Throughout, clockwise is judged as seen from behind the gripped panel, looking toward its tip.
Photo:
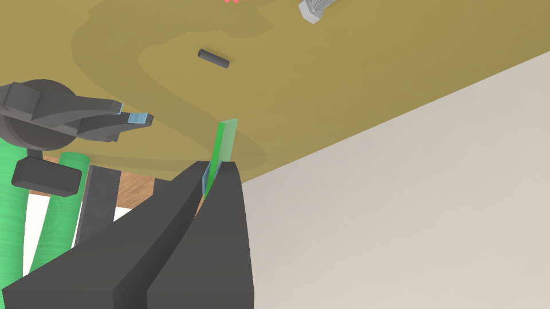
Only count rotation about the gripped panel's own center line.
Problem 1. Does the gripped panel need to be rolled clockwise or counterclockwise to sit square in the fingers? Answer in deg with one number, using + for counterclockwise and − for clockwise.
10.3
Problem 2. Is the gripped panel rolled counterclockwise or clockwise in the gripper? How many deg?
10.3° clockwise
